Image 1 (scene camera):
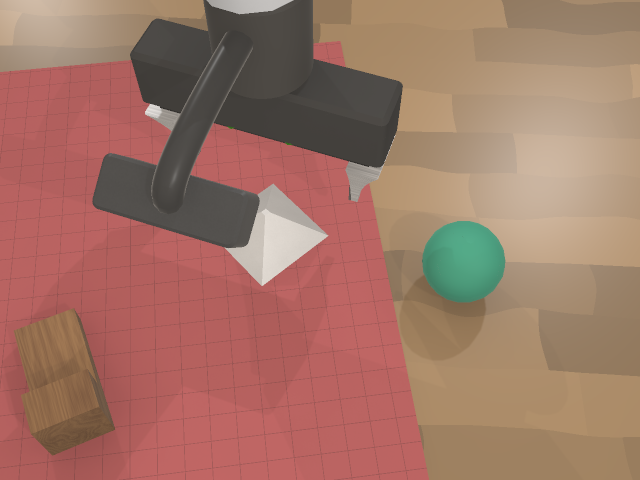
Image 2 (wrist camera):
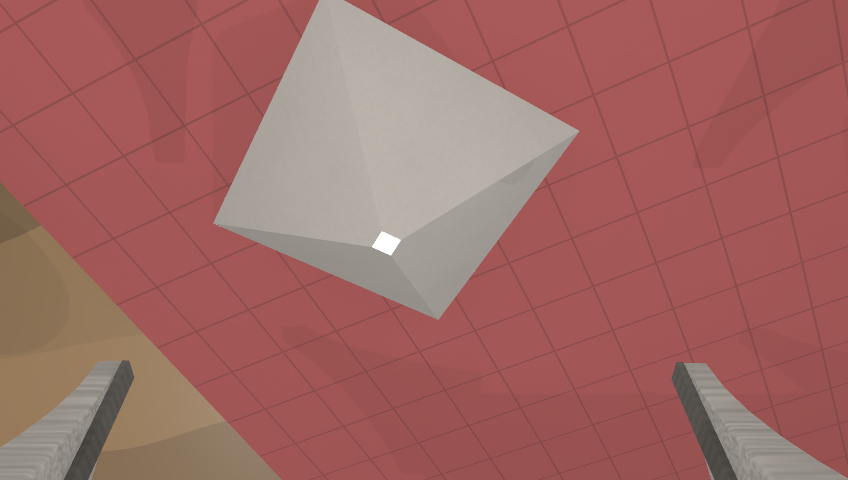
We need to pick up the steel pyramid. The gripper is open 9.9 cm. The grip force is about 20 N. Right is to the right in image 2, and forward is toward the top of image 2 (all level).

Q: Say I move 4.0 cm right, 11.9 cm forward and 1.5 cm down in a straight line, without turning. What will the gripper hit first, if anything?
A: Nothing
